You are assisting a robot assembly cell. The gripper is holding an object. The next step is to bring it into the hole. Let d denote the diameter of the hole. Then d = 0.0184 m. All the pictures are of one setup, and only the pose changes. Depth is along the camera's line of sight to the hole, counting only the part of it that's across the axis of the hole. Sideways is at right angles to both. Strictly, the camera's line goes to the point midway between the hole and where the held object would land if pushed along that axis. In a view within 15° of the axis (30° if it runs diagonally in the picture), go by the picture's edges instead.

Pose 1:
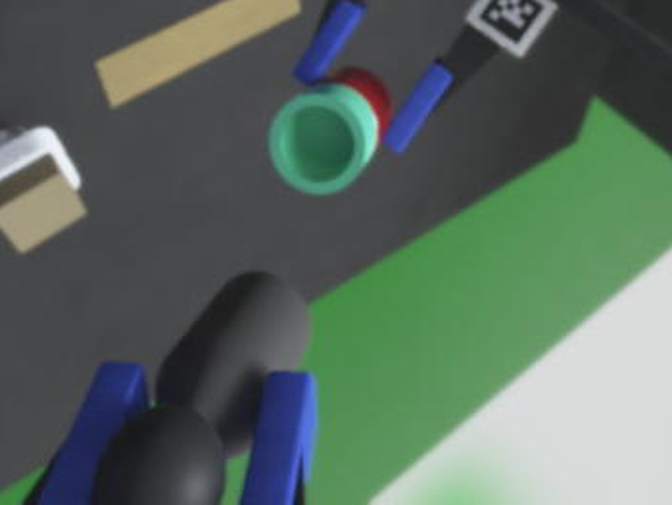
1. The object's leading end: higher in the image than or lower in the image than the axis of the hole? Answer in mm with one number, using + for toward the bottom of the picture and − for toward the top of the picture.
14.4
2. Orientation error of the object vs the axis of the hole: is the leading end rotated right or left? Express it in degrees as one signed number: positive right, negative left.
0
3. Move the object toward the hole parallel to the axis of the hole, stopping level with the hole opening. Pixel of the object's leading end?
(337, 205)

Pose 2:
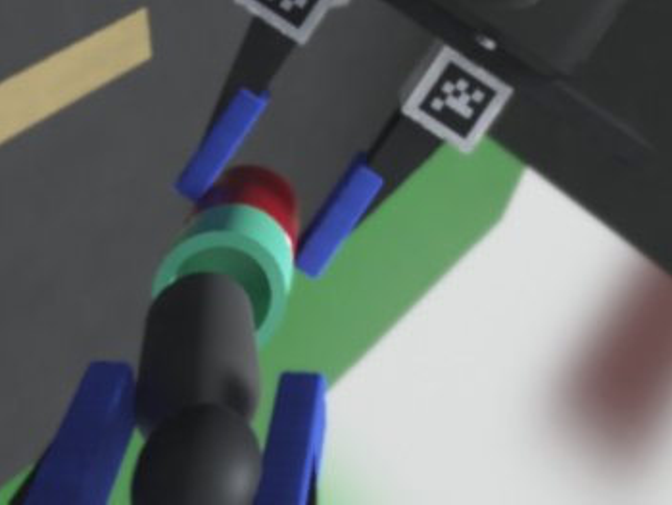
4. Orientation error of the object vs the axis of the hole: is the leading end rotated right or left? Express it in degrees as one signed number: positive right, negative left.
-10
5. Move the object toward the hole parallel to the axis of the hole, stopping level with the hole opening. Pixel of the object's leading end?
(208, 296)

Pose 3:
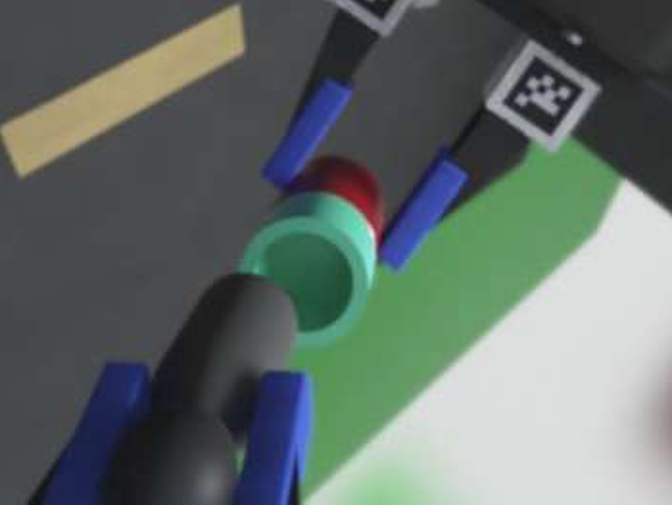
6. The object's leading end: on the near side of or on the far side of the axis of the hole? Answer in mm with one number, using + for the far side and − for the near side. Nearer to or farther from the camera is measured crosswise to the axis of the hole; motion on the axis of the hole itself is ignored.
4.9
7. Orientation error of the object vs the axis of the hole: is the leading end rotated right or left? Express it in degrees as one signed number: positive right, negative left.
0
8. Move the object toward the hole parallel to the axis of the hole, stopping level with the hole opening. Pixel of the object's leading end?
(261, 292)

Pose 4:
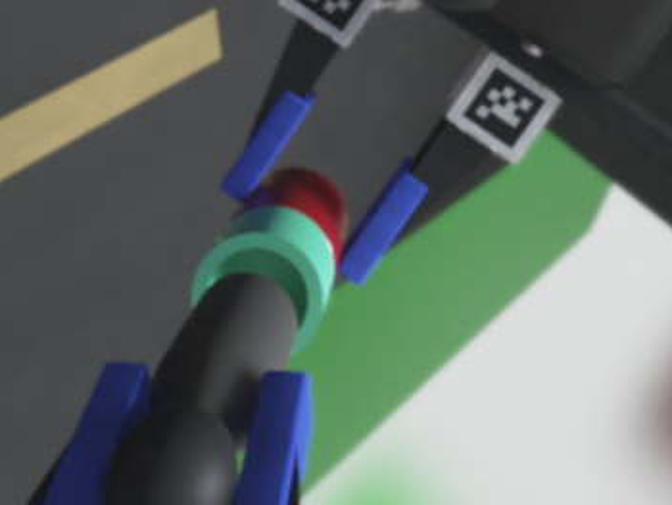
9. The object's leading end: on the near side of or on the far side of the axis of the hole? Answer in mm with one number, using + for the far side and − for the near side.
0.0
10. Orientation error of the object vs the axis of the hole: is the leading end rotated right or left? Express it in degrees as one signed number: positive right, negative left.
0
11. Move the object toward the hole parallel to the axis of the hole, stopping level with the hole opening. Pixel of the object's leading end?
(257, 298)

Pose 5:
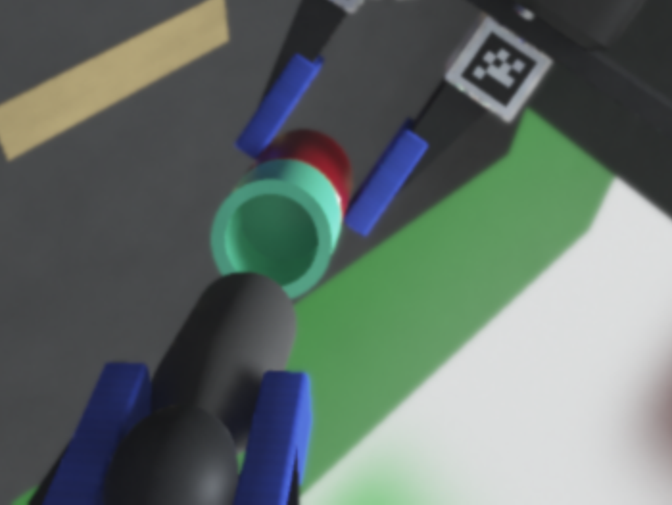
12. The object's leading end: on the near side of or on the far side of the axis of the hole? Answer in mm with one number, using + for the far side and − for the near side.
4.7
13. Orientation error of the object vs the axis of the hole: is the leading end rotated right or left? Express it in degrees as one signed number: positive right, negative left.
0
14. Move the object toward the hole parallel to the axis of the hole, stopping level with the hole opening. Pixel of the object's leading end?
(271, 267)
